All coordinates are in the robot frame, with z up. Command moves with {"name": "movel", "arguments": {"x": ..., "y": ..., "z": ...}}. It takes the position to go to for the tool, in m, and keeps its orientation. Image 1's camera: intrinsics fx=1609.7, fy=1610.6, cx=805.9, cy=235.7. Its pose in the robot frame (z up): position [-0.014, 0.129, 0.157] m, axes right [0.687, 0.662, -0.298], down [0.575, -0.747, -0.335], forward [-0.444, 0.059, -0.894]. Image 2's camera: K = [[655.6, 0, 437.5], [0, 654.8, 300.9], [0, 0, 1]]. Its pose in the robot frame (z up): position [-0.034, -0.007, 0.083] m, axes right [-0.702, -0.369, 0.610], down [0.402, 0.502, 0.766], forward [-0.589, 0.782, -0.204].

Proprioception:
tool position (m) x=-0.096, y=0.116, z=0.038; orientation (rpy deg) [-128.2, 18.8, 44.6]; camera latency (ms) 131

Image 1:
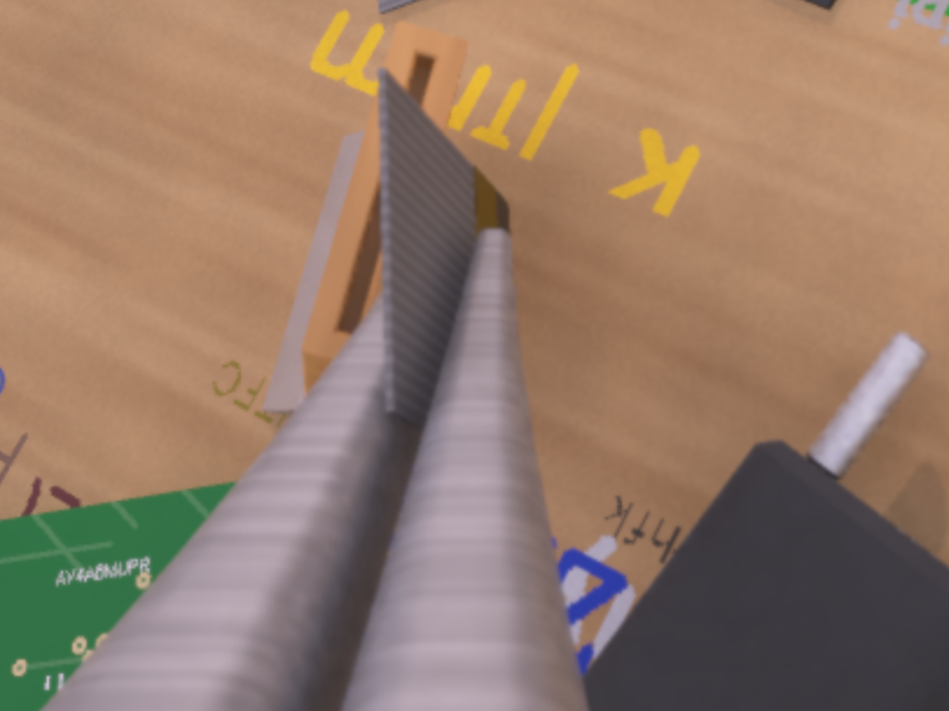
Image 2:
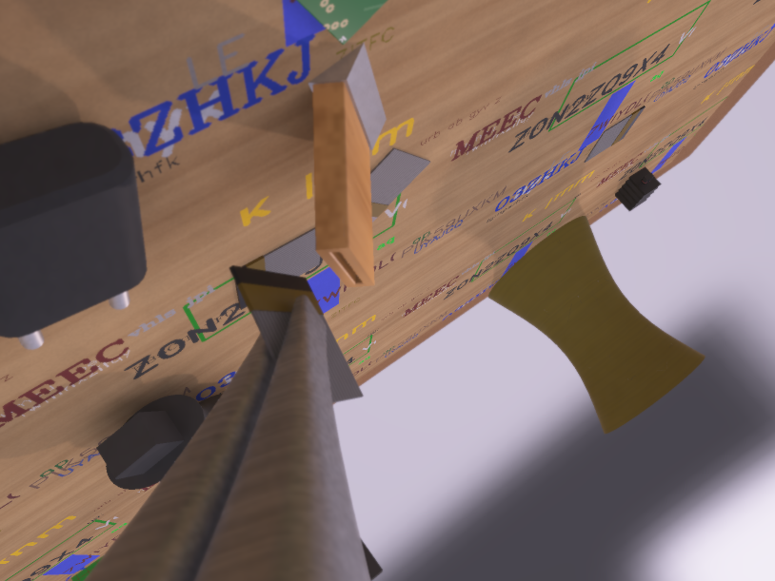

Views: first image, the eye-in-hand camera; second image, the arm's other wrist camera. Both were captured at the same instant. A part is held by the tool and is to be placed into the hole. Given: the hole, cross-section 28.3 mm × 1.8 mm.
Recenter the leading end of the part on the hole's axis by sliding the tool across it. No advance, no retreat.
{"name": "movel", "arguments": {"x": -0.112, "y": 0.120, "z": 0.046}}
